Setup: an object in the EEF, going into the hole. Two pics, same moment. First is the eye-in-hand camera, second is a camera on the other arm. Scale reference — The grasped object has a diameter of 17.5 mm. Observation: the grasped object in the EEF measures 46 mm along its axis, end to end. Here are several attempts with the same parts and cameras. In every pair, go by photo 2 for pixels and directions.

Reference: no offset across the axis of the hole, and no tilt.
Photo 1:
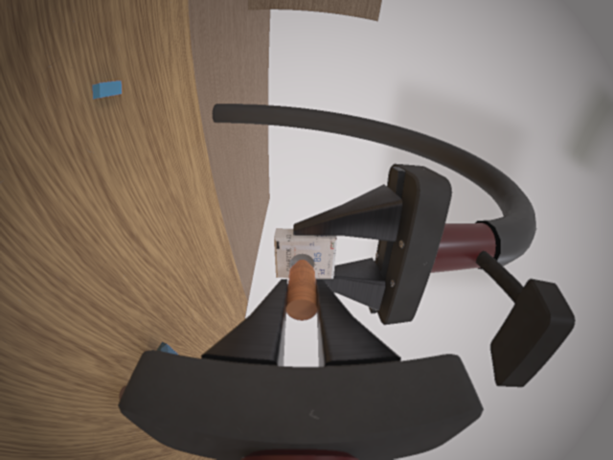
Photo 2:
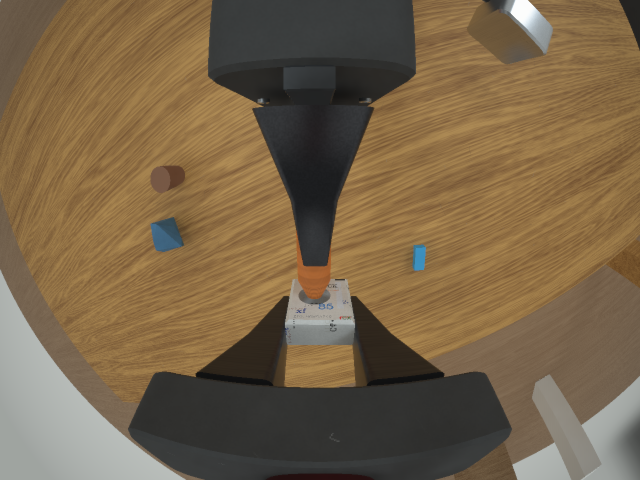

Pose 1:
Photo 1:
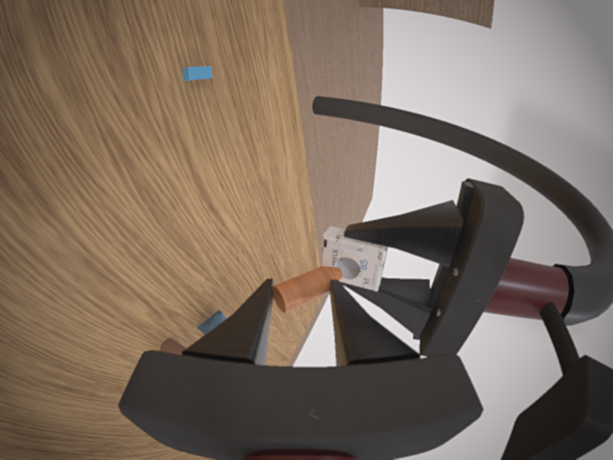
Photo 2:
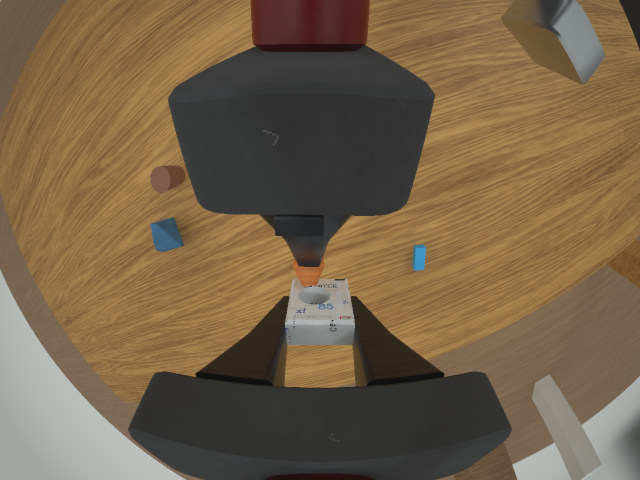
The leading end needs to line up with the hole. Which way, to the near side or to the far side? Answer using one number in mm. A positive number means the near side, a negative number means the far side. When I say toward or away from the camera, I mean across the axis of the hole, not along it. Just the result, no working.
4.9
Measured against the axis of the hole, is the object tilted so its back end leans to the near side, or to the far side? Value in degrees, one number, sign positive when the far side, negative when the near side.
32

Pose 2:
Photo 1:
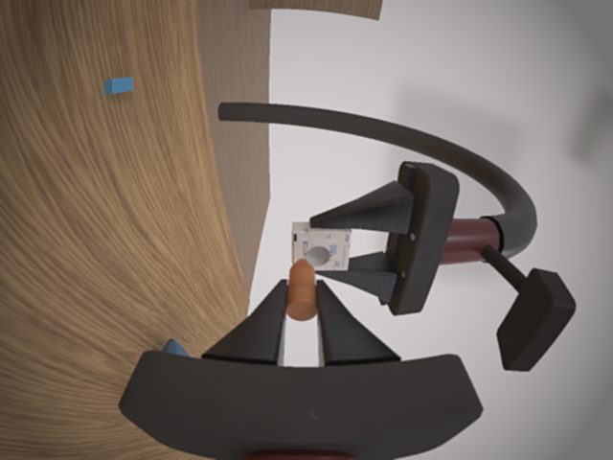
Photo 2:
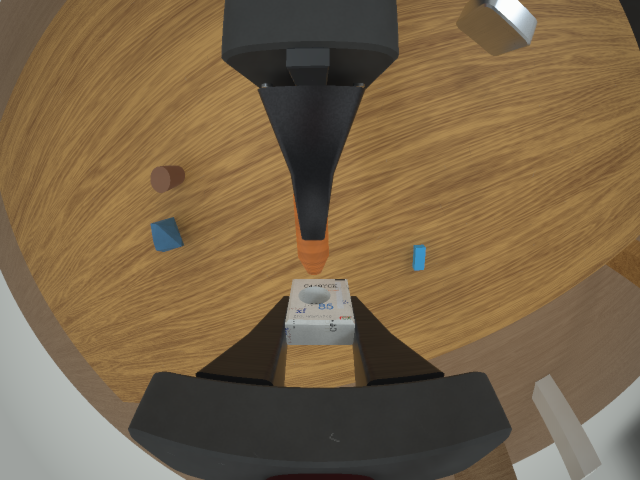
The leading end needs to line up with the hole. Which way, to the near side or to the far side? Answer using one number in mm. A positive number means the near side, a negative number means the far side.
11.7
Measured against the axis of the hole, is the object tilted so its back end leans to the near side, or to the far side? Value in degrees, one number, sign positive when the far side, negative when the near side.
0

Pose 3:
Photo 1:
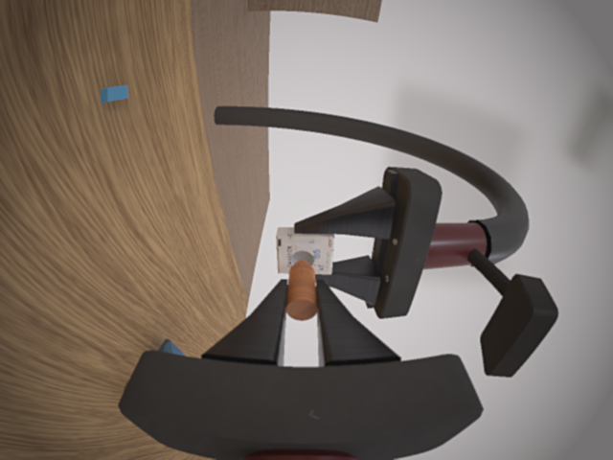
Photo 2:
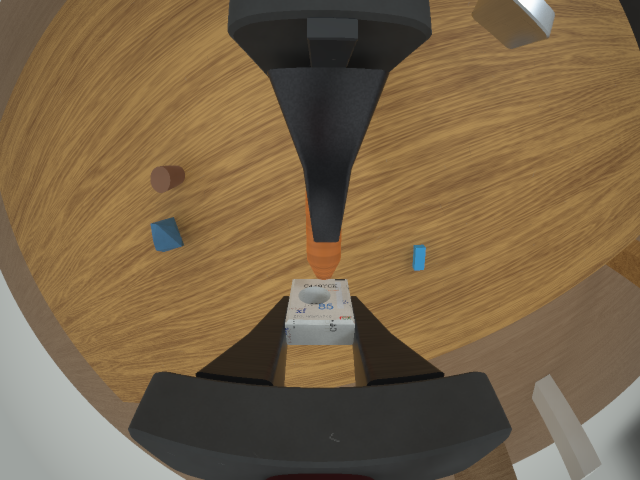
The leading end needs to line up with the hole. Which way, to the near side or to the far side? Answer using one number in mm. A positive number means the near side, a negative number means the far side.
0.3
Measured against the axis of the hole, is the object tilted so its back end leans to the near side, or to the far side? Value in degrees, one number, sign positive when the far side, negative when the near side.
0

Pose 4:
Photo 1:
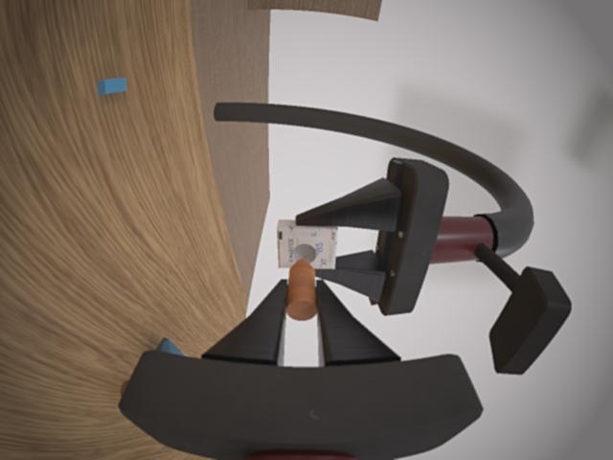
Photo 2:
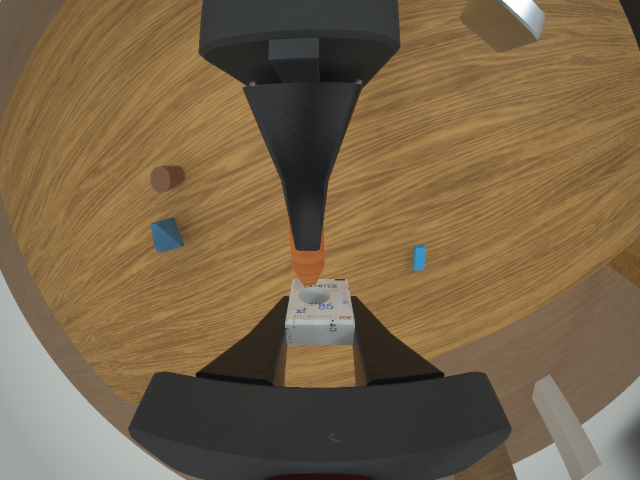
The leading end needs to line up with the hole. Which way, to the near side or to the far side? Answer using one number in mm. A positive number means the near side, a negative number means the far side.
1.7
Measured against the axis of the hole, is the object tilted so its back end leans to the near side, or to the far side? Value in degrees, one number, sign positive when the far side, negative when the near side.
0
